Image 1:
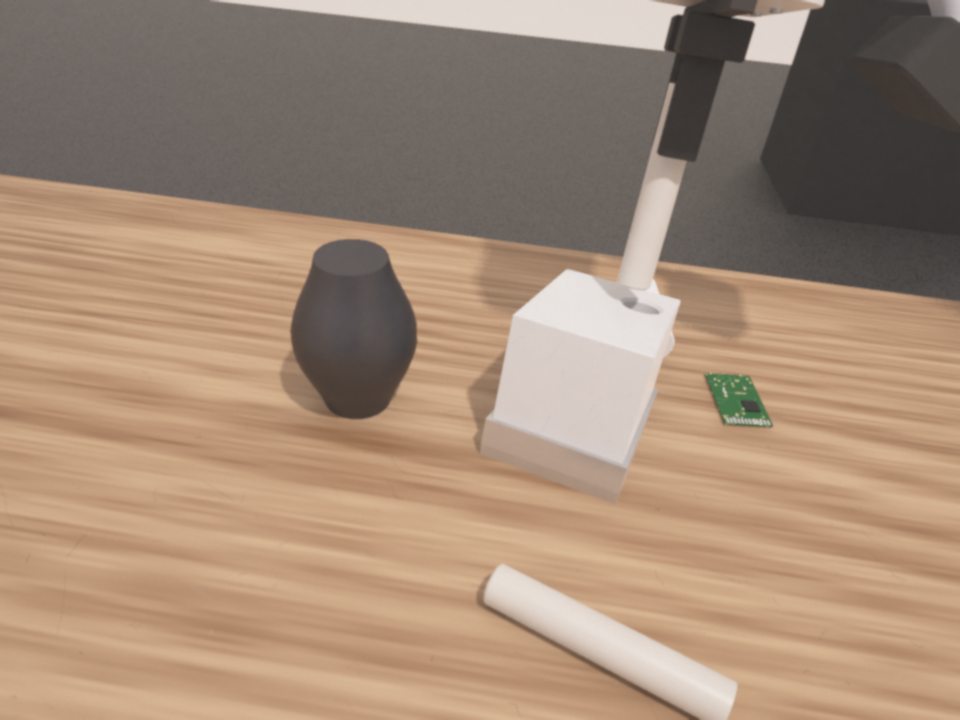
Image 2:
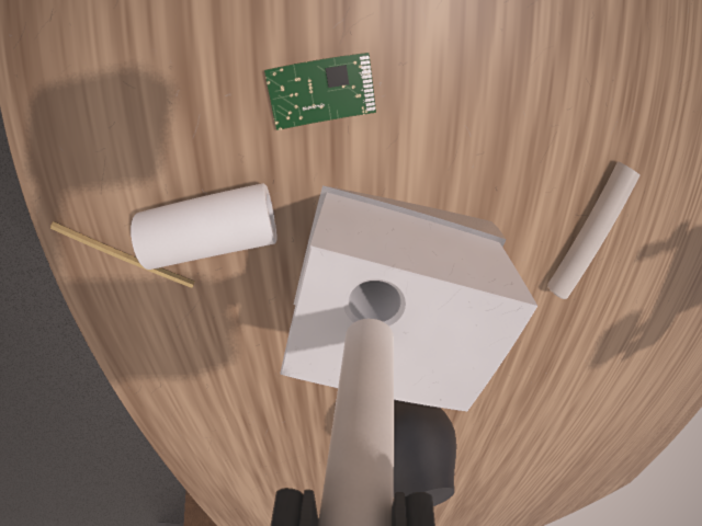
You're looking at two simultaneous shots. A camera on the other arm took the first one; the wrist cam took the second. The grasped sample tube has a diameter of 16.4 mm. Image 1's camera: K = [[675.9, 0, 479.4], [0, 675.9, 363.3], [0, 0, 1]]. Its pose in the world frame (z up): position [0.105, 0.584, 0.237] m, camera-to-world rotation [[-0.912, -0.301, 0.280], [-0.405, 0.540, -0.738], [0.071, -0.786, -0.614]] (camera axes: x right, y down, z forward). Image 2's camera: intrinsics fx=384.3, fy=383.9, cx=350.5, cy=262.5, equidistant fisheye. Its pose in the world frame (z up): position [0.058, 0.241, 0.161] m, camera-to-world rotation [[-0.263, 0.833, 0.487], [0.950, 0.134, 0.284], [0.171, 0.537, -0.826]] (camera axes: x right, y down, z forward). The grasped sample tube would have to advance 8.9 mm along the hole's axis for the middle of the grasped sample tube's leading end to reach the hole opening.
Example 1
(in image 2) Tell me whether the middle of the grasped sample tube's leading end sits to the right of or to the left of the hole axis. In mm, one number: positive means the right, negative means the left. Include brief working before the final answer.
Tip at [369, 335], hole at [374, 305]
Gap along the axis ≈ 8.9 mm
Pushed straight in, it lands at [369, 319]
Its miss has a component of 4.7 px to the left
Scale that way ≈ 2.8 px/mm
Offset = 4.7 / 2.8 = 1.7 mm
=> -1.7
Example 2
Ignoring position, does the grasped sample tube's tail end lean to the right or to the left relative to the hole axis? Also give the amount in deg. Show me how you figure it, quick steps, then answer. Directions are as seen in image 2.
Tip at [369, 335]
50 mm back along its center line: [360, 461]
If it were straight, that would be at [367, 462]
The difference has a component of 6.8 px to the left
At about 4.03 px/mm, that's 6.8 / 4.03 = 1.7 mm
Its tail end leans asin(1.7 / 50) = 2° that way, so its tip points to the right
=> 2° left
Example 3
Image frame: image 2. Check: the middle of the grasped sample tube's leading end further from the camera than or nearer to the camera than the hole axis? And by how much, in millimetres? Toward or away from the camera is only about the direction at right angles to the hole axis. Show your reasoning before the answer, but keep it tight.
Image 2: tip at [369, 335], hole at [374, 305]
Image 1: tip at [633, 285], hole at [641, 305]
Let g be the gap along the axis, d the offset away from image 2's camera, and s the offset to the right in image 2
s ≈ -1.7 mm
In image 2 it looks 10.5 mm out along the axis: 0.59 g + 0.81 d + 0.01 s = 10.5
In image 1 it looks 8.6 mm out along the axis: 0.95 g - 0.06 d - 0.3 s = 8.6
Solving: g = 8.9 mm, d = 6.5 mm
=> 6.5 mm further
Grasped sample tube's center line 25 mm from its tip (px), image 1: [646, 235]
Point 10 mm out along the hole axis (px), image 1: [647, 286]
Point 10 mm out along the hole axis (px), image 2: [374, 322]
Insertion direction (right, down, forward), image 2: [0.05, -0.49, 0.87]
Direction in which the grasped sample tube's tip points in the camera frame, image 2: [0.08, -0.49, 0.87]
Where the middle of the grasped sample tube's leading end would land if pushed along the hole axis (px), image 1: [628, 302]
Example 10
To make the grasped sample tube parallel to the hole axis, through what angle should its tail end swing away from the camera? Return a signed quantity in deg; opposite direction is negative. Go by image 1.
-2
